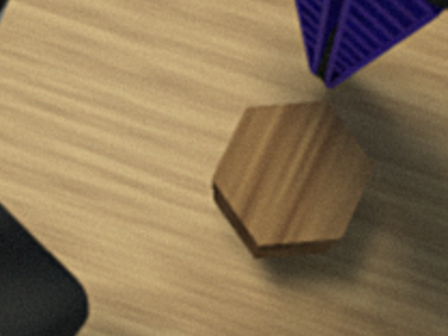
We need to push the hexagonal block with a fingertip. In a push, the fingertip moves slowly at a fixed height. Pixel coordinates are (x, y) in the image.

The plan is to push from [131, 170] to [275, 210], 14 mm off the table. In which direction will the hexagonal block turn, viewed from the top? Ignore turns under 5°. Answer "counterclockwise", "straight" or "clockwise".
counterclockwise
